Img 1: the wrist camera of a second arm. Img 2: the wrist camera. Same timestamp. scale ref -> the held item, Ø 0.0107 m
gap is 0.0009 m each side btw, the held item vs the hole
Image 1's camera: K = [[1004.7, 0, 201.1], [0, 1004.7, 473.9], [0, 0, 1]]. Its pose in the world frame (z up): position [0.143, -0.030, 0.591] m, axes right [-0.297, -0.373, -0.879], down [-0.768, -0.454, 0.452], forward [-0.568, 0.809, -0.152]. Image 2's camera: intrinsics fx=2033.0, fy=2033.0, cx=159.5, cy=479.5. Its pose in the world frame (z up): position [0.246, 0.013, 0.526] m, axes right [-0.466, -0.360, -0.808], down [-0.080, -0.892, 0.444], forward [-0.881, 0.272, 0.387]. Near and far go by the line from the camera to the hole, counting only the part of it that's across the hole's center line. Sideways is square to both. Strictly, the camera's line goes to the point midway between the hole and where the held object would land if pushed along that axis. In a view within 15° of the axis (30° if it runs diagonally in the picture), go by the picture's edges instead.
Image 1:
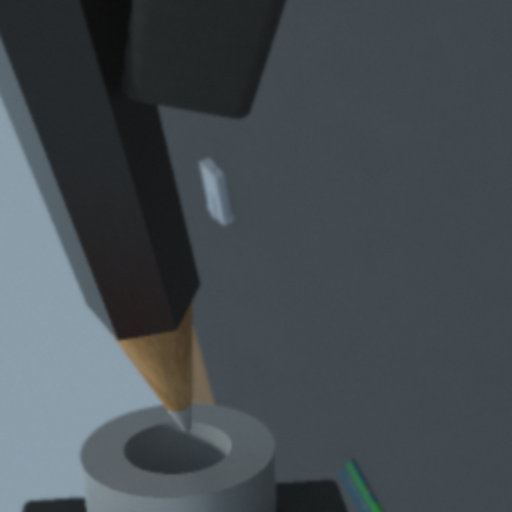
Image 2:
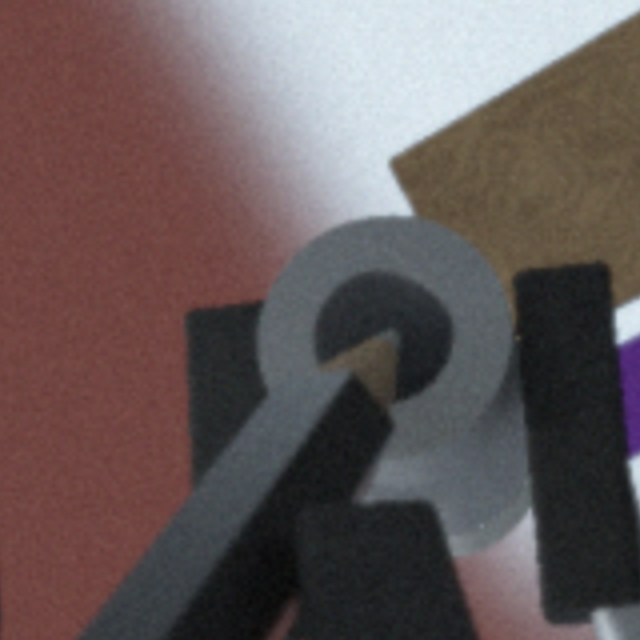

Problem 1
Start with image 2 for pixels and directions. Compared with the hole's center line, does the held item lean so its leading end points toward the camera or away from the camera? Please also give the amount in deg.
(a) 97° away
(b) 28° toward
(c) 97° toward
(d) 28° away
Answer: d
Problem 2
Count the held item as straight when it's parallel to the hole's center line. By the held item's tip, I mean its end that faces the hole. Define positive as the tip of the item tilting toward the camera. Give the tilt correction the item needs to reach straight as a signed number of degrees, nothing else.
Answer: 28
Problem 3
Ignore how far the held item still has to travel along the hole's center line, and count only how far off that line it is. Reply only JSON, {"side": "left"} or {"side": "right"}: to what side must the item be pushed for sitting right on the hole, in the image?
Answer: {"side": "left"}
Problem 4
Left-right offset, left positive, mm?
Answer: -0.9 mm
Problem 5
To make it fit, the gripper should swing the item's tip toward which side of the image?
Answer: Left
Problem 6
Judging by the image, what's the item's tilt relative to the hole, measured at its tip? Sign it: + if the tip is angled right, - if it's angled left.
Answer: 18°
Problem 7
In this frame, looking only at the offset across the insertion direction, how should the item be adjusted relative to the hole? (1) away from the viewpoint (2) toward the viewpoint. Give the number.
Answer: 1
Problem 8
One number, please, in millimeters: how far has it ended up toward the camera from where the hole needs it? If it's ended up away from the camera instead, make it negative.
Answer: +1.2 mm
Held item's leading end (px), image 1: (186, 427)
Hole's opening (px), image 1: (177, 446)
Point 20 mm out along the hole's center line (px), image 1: (165, 280)
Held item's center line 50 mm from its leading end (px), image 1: (70, 71)
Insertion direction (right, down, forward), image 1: [0.05, 0.86, 0.51]
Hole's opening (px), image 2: (382, 336)
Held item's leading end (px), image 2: (393, 335)
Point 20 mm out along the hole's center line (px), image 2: (350, 269)
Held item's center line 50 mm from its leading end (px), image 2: (239, 562)
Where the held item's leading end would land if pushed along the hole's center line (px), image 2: (397, 343)
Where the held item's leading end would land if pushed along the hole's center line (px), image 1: (188, 449)
